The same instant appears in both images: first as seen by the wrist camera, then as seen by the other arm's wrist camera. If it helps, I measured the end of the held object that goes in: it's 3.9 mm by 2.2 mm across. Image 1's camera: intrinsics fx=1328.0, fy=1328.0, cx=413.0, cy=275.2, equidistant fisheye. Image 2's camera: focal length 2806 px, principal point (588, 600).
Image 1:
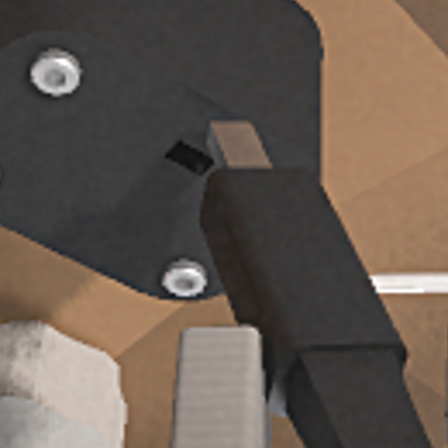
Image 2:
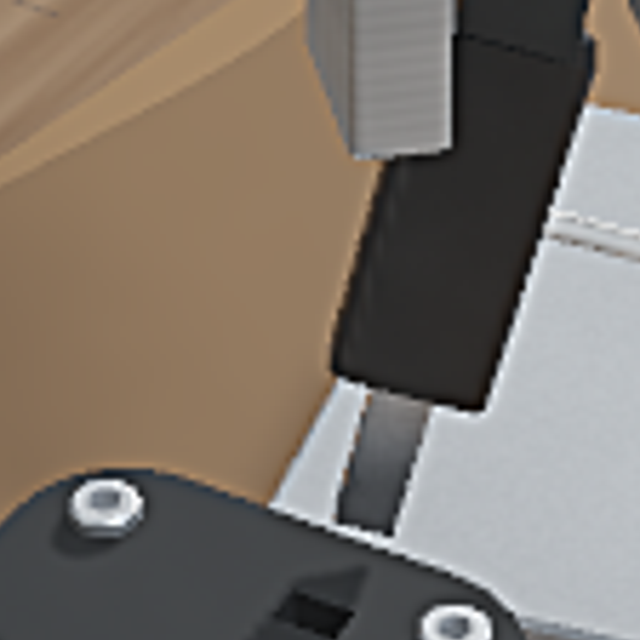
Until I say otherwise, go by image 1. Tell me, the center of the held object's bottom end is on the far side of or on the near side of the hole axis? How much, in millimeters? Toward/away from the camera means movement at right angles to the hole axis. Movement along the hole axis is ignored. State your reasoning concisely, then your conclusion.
Image 1: tip at (228, 132), hole at (190, 158)
Image 2: tip at (362, 522), hole at (313, 615)
Let g be the gap along the axis, d the offset away from image 1's camera, and s the offset to the right in image 1
s ≈ 3.3 mm
In image 1 it looks -2.8 mm out along the axis: 0.69 g + 0.72 d - 0.01 s = -2.8
In image 2 it looks 5.8 mm out along the axis: 0.71 g - 0.71 d + 0.01 s = 5.8
Solving: g = 2.2 mm, d = -5.9 mm
Answer: near side, 5.9 mm

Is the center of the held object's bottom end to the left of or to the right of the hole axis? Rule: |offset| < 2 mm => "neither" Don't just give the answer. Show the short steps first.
Tip at (228, 132), hole at (190, 158)
Gap along the axis ≈ 2.2 mm
Pushed straight in, it lands at (230, 116)
Its miss has a component of 34.9 px right
Scale that way ≈ 10.52 px/mm
Offset = 34.9 / 10.52 = 3.3 mm
Answer: right

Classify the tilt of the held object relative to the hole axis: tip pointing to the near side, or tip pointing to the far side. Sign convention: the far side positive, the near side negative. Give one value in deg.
11

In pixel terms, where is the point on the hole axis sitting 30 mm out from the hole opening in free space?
(165, 413)

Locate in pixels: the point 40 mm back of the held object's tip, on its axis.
(363, 435)

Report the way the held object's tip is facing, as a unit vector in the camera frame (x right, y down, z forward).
[-0.34, -0.61, 0.72]

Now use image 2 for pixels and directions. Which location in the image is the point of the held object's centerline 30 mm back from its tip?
(493, 94)

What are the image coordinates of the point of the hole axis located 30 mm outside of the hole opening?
(302, 227)

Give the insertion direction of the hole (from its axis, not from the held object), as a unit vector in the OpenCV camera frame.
[-0.05, 0.71, 0.70]

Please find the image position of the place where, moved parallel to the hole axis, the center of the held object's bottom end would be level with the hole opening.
(362, 547)
